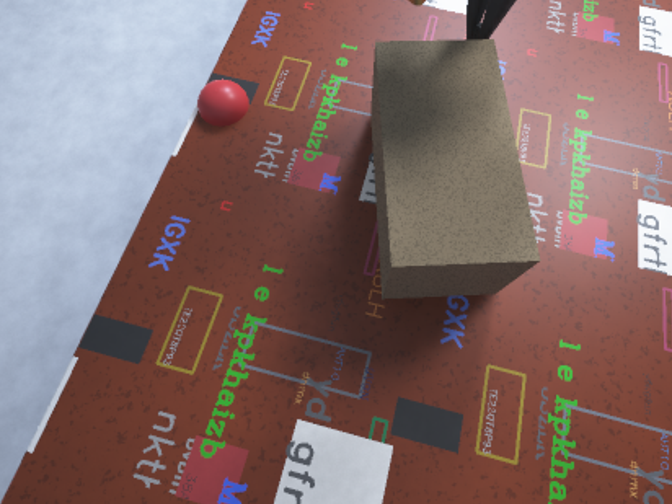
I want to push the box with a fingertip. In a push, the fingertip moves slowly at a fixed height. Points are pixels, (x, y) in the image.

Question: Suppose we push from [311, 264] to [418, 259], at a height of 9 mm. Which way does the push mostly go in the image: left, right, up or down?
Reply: right

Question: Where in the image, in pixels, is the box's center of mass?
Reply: [437, 171]

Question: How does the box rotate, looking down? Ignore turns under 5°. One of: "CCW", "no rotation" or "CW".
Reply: CCW
